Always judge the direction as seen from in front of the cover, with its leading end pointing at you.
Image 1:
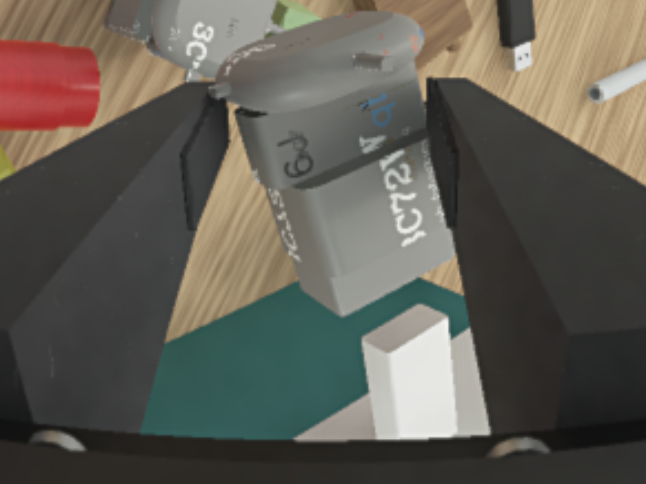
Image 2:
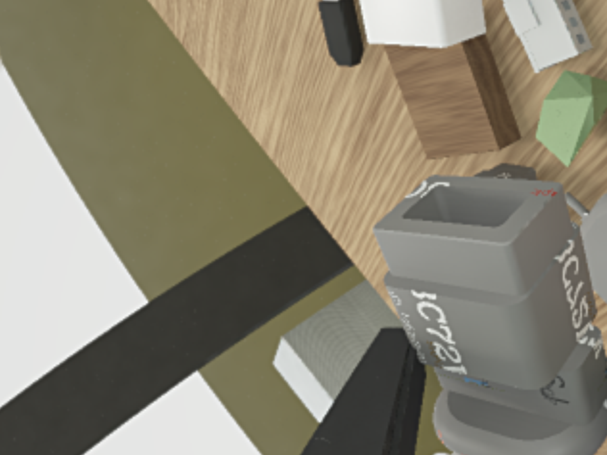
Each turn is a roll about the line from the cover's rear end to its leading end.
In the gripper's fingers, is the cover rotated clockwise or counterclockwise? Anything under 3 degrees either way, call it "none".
Clockwise

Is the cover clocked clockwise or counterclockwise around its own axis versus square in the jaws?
Clockwise
